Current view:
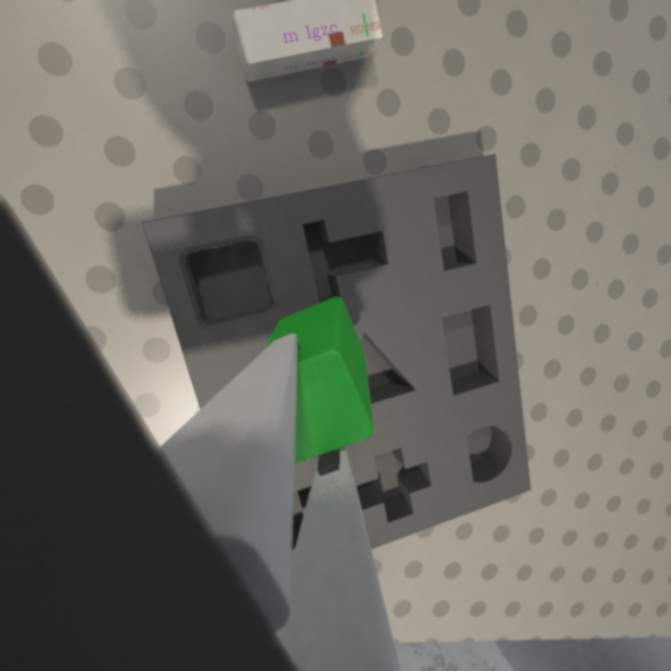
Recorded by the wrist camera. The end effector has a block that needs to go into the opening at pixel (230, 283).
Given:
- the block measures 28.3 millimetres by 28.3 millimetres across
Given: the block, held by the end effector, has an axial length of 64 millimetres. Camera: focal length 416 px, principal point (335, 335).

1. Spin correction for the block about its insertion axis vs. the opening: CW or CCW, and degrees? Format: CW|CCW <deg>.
CW 11.2
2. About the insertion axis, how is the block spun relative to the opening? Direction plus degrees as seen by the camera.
CCW 11.2°
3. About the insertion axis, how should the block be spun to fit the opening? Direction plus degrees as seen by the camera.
CW 11.2°
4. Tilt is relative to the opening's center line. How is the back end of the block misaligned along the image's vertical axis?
Tilted down
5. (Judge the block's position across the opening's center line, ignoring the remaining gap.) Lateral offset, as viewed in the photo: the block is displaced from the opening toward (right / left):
Right
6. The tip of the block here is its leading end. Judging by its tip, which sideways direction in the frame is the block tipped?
Right
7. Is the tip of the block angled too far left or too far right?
Too far right
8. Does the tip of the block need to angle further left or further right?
Further left
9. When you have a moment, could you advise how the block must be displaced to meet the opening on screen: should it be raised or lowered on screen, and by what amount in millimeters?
Raised, 22 mm
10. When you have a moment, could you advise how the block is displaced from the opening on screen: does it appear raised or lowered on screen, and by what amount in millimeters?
Lowered, 22 mm
